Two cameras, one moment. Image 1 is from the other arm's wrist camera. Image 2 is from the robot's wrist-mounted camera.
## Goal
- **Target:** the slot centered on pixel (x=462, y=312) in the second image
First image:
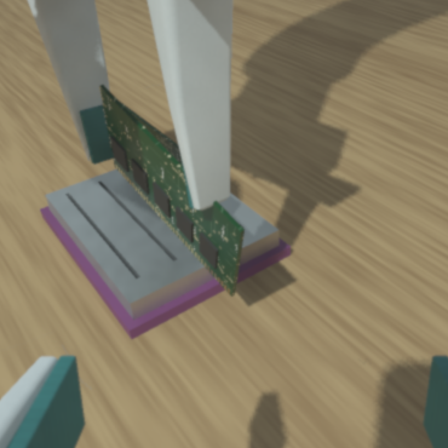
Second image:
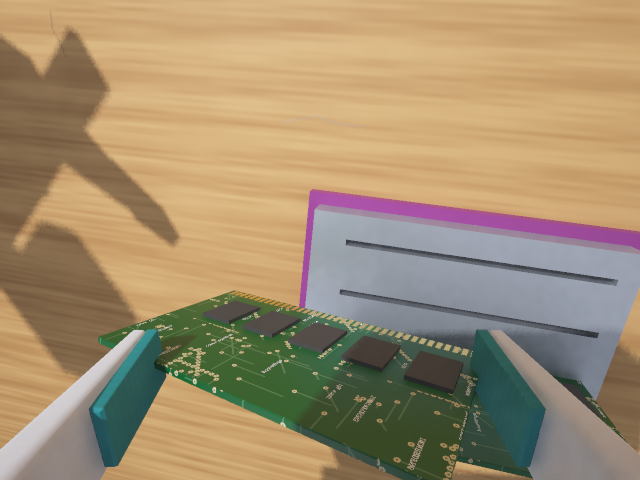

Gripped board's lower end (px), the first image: (170, 227)
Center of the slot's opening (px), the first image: (133, 216)
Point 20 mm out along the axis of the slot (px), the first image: (126, 180)
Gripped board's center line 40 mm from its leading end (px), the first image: (167, 163)
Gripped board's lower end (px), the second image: (337, 318)
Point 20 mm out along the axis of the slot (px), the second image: (476, 348)
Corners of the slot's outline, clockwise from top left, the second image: (344, 289), (593, 332), (591, 337), (343, 295)
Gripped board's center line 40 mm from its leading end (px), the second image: (245, 380)
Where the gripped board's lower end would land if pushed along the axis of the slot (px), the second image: (343, 295)
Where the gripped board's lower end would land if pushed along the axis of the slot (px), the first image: (175, 257)
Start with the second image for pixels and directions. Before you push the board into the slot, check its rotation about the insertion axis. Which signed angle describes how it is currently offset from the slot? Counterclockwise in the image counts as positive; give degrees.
+5°
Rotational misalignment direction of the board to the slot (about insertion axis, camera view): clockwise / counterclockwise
counterclockwise
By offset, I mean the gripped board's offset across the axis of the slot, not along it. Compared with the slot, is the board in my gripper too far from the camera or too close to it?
It's too close to the camera.
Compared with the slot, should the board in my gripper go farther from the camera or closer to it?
It should go farther from the camera.
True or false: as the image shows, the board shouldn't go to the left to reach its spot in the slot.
True
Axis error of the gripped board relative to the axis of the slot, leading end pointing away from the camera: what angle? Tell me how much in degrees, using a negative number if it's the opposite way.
11
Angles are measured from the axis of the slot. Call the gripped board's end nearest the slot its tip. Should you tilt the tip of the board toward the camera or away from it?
toward
